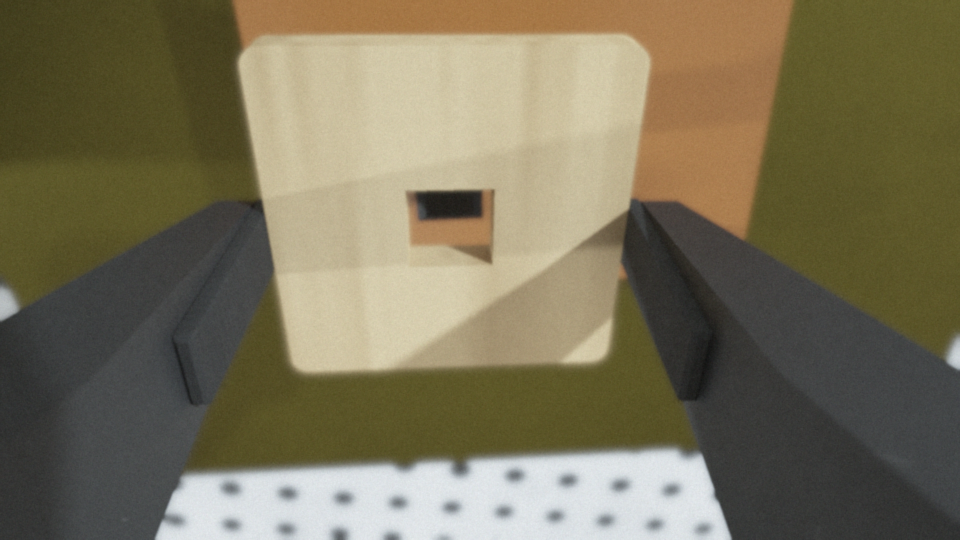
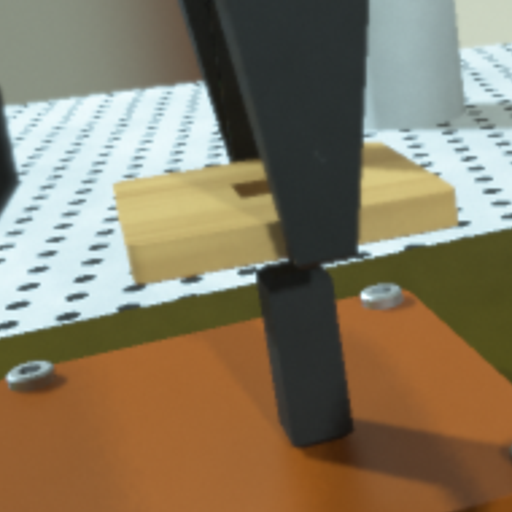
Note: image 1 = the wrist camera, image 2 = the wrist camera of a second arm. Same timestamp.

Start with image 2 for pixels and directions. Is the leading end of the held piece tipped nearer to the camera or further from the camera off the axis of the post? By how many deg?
1.8° nearer
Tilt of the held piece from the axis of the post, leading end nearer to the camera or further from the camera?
nearer
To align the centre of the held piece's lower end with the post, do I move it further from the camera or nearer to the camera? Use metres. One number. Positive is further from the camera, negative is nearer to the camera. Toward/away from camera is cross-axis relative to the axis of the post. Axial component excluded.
0.0001
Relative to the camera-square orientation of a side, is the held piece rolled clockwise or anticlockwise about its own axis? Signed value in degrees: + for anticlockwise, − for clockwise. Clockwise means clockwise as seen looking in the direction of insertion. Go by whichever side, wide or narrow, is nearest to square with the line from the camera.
7.9
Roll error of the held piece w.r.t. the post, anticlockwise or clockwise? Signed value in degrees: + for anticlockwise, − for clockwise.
-2.4
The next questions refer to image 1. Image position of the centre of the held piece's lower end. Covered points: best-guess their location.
[449, 209]
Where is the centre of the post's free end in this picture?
[448, 193]
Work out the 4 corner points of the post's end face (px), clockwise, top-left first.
[422, 172], [472, 170], [474, 214], [426, 216]
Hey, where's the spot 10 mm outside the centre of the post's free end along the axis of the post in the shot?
[449, 235]
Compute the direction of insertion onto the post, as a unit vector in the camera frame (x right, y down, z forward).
[-0.04, -0.52, 0.85]
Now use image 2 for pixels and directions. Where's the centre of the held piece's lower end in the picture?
[276, 220]
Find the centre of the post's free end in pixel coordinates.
[291, 266]
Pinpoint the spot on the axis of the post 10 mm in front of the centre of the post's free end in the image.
[279, 187]
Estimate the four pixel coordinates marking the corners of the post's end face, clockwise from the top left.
[264, 265], [308, 255], [319, 267], [274, 277]
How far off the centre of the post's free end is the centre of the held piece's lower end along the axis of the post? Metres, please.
0.0060 m
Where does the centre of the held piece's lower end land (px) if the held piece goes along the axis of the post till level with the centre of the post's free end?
[284, 267]
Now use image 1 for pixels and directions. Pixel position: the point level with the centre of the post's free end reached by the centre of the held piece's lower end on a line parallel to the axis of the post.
[449, 186]
